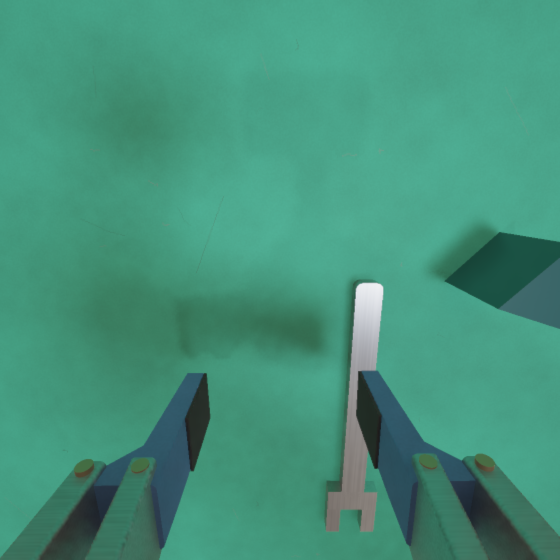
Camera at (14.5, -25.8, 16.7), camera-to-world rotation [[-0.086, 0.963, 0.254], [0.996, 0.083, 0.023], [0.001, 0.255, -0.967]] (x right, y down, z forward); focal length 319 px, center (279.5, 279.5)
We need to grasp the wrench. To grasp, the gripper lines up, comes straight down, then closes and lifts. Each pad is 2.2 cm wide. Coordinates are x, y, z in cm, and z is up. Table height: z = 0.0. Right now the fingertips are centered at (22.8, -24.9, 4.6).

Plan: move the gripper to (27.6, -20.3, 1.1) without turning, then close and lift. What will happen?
The fingers miss it, and close on air.
